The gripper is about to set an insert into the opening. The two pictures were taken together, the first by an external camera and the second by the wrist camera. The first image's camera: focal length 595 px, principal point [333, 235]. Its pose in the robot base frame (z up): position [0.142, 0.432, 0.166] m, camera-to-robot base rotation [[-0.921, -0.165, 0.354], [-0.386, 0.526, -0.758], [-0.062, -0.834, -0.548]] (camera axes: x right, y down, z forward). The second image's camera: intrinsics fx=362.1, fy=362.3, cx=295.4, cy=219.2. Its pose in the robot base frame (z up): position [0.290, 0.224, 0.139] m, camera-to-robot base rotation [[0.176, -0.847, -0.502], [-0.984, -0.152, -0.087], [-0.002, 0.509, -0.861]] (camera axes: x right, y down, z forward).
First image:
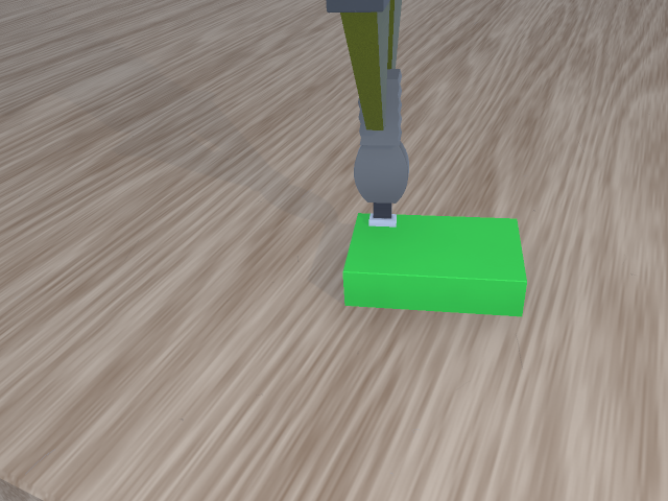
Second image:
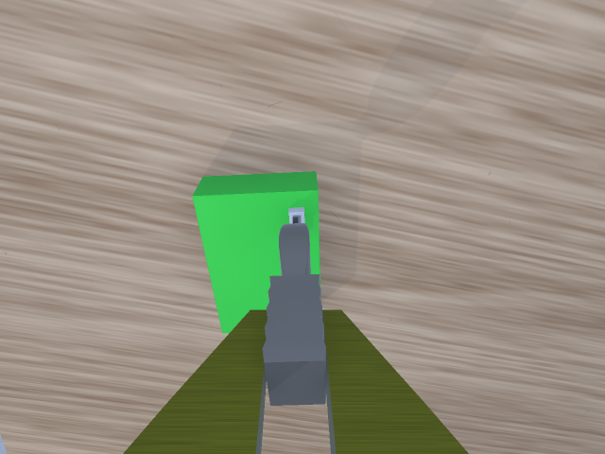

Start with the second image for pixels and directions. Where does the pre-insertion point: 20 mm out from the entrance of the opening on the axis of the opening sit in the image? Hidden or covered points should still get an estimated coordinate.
[297, 257]
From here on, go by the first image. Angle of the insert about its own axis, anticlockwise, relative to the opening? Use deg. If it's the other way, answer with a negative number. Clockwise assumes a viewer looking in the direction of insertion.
0
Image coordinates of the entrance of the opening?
[382, 217]
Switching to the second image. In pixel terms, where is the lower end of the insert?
[295, 226]
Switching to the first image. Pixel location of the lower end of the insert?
[382, 217]
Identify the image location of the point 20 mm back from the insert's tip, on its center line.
[381, 178]
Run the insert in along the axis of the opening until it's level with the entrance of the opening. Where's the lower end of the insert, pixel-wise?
[382, 217]
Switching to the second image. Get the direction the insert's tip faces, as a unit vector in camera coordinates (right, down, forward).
[0.00, -0.51, 0.86]
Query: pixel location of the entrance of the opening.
[297, 226]
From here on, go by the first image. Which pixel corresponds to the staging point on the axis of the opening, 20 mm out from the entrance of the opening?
[382, 178]
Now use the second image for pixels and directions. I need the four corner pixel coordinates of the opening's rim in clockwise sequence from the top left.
[292, 215], [300, 214], [302, 236], [293, 236]
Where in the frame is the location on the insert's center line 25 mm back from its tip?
[296, 267]
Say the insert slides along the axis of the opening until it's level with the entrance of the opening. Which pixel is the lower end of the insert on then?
[295, 225]
